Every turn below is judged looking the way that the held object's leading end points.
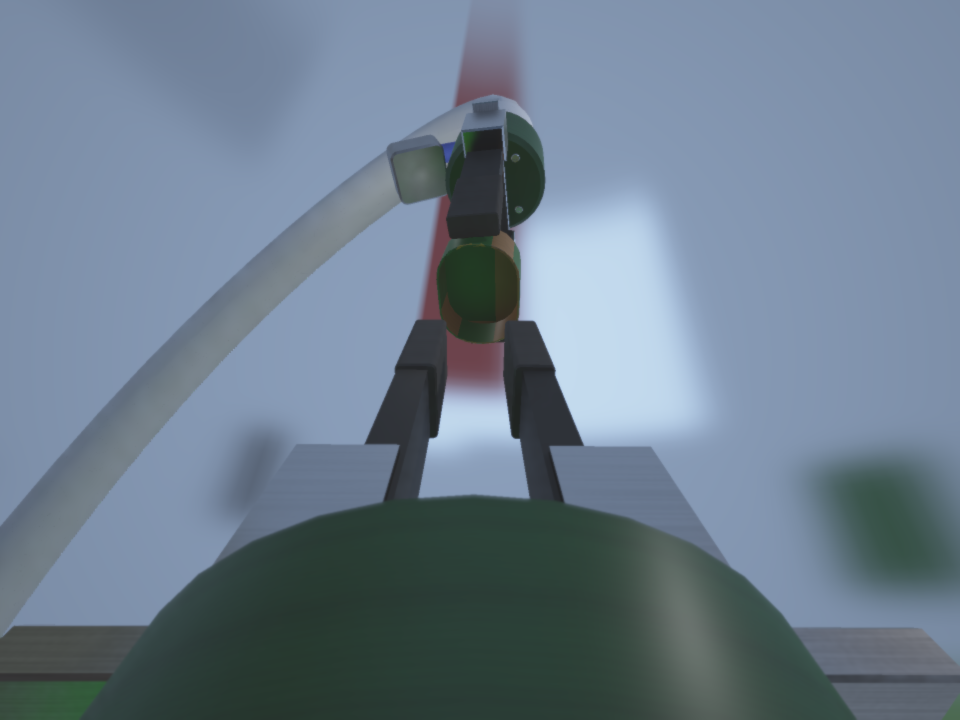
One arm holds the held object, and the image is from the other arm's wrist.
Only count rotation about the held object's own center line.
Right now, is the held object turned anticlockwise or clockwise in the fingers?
Anticlockwise
